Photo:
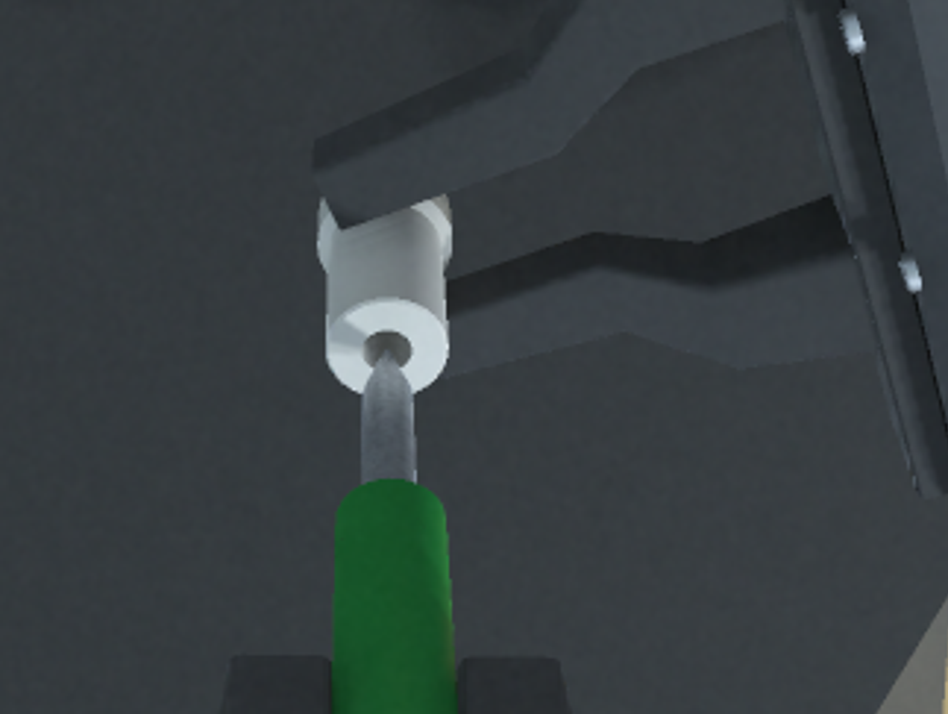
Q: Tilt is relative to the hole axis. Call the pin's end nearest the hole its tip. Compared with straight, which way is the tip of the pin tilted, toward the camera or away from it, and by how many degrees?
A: Away from the camera, 3°

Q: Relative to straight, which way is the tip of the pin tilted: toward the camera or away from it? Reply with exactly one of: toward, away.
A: away

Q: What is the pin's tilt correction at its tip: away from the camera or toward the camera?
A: The tip needs 3° toward the camera.
